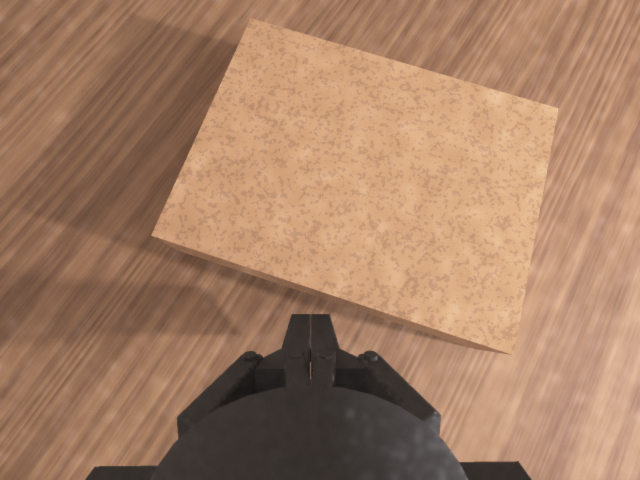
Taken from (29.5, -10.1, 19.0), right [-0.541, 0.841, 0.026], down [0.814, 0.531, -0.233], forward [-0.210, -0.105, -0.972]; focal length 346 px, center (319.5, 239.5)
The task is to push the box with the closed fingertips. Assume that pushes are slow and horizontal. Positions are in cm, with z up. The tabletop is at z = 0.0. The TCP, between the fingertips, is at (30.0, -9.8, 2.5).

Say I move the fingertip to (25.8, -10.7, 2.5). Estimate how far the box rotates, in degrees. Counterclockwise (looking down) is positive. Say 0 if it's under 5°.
0
